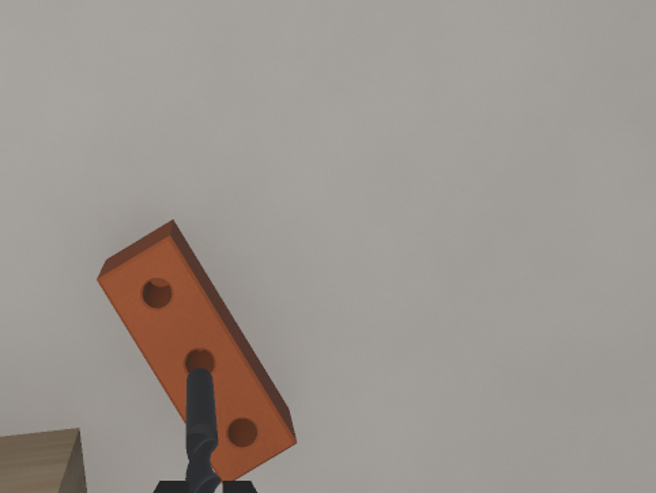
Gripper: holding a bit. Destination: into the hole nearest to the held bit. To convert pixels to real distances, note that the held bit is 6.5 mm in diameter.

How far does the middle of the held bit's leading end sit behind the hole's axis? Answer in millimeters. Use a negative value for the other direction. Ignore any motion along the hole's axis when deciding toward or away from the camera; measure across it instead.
0
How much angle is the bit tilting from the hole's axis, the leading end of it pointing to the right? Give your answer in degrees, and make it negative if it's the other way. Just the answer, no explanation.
-1
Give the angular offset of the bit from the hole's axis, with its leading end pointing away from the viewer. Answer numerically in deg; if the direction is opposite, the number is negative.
4
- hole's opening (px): (199, 364)
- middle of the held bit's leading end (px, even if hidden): (199, 380)
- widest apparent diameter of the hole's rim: 29 px
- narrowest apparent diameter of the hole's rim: 29 px
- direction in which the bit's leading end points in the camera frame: [-0.02, 0.03, 1.00]
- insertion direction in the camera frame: [0.00, -0.03, 1.00]
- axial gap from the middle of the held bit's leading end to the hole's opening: 10 mm
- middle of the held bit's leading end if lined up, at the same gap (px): (199, 379)
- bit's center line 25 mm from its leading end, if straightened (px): (199, 426)
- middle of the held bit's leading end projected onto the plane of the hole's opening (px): (199, 365)
